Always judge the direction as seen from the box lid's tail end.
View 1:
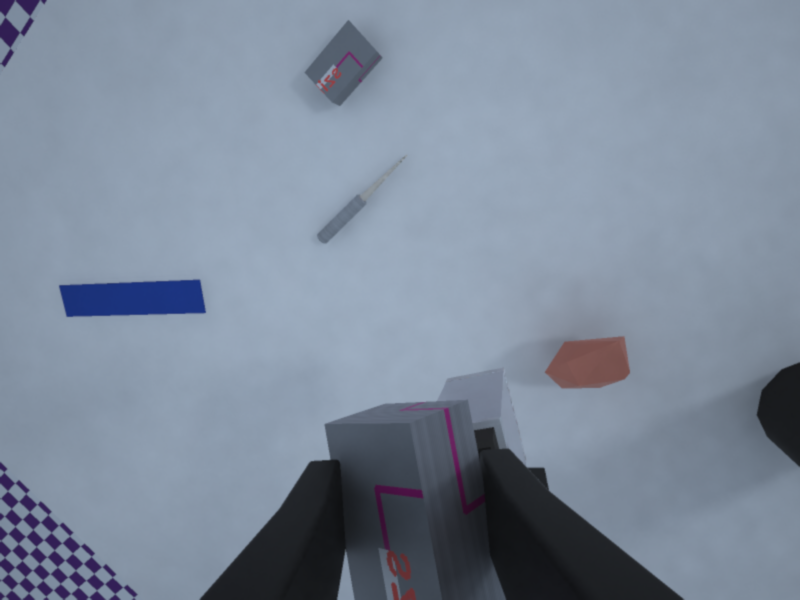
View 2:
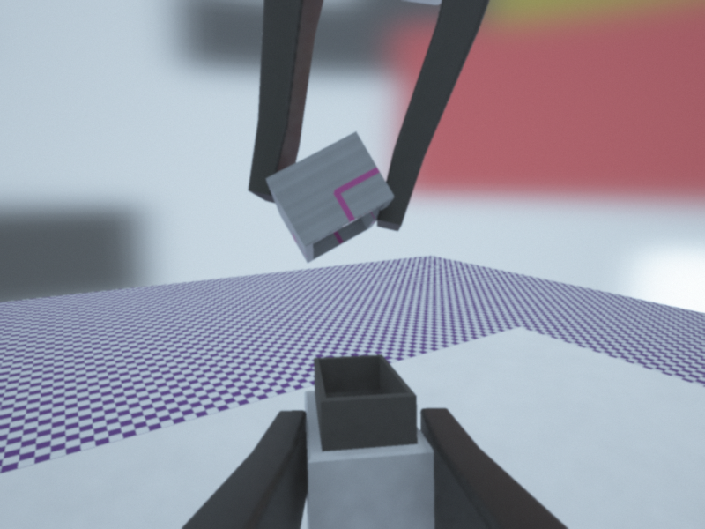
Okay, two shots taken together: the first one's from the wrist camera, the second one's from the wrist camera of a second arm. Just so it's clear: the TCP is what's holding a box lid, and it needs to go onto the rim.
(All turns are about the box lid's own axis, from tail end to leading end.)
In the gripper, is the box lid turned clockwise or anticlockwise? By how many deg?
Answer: anticlockwise, 10 degrees
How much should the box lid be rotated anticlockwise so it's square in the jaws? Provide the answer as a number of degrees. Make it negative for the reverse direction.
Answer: -10
